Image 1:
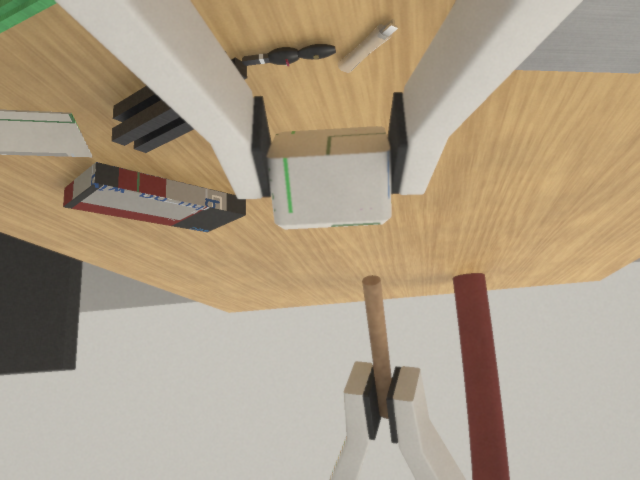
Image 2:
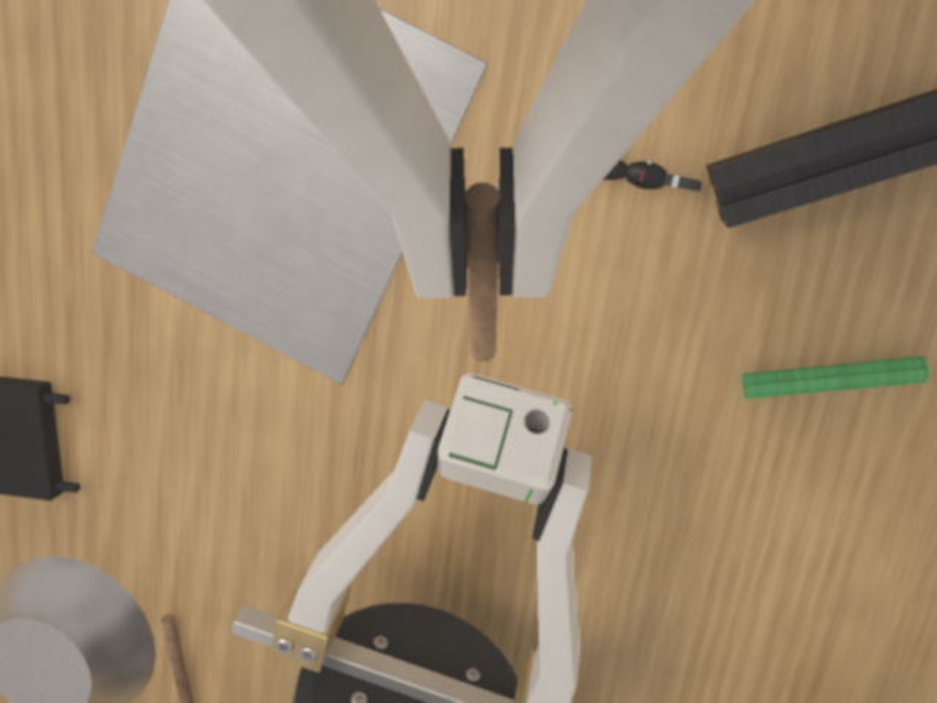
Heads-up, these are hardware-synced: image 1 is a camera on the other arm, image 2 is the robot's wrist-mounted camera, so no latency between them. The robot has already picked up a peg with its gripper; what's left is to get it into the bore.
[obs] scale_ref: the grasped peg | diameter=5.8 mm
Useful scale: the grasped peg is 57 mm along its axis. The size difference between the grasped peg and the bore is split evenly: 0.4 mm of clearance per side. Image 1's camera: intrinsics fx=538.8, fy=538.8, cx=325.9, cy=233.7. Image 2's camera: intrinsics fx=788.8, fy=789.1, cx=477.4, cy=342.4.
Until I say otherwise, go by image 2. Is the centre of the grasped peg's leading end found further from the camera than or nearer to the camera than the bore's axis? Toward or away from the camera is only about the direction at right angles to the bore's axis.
Further
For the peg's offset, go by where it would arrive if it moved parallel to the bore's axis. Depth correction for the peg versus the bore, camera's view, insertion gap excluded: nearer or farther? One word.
nearer
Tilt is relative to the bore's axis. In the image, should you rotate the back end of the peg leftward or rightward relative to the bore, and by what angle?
Rightward, 4°
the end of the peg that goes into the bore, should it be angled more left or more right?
left
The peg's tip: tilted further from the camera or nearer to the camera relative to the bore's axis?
Nearer
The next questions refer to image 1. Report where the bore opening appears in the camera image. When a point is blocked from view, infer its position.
[309, 207]
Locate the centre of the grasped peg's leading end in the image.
[371, 280]
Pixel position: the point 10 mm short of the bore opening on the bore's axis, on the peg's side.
[311, 238]
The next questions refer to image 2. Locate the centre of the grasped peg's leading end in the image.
[483, 350]
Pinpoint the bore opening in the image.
[537, 421]
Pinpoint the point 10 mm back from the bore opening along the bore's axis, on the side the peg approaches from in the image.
[542, 408]
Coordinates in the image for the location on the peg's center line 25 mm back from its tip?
[482, 295]
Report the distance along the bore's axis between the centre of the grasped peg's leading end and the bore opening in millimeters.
27 mm
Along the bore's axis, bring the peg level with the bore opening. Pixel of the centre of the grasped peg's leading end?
[477, 390]
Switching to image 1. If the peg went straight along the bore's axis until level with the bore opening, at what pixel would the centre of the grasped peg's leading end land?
[368, 199]
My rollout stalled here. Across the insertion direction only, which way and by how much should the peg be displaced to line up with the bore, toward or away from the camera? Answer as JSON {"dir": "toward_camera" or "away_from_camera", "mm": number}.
{"dir": "toward_camera", "mm": 3}
